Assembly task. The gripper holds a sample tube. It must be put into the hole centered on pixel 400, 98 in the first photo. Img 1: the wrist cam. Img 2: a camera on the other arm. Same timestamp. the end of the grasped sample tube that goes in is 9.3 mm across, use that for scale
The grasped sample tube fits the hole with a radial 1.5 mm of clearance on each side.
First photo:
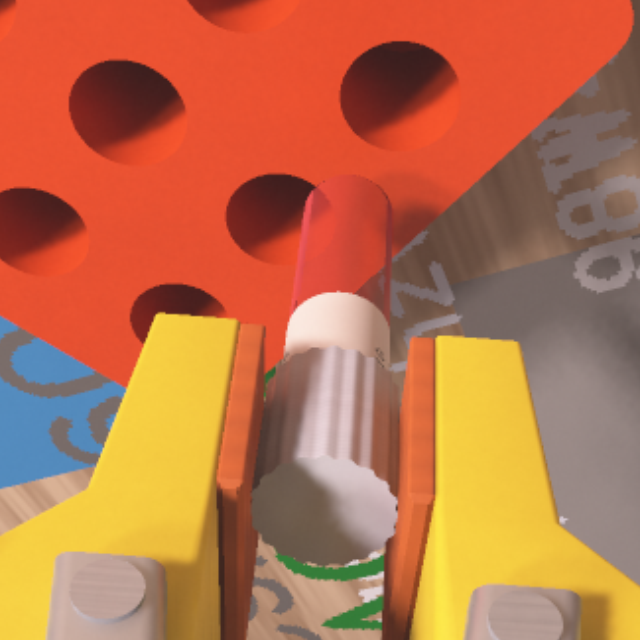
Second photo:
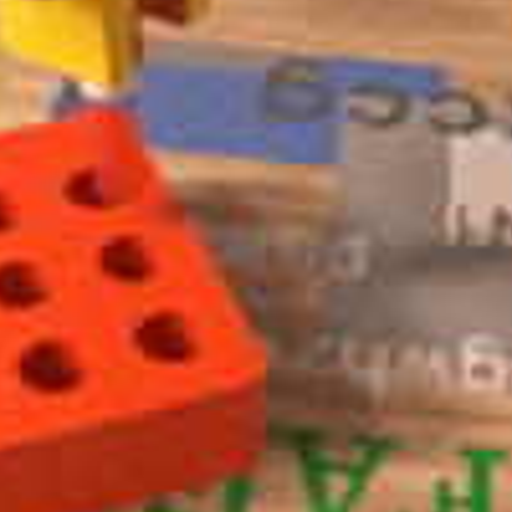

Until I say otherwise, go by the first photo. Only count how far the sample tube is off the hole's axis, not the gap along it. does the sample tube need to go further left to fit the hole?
no

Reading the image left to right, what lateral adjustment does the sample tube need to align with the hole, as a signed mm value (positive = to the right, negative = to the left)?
+4.6 mm

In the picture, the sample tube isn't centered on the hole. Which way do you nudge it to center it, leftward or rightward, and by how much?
Rightward, 4.6 mm

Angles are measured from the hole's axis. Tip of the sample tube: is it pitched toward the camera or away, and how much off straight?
Away, 7°

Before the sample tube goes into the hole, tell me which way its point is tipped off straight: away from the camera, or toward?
Away

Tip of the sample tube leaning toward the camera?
No

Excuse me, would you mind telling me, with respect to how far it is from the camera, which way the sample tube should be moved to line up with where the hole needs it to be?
Nearer the camera

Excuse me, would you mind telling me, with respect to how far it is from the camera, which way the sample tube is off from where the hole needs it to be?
Too far from the camera

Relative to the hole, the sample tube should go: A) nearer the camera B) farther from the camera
A
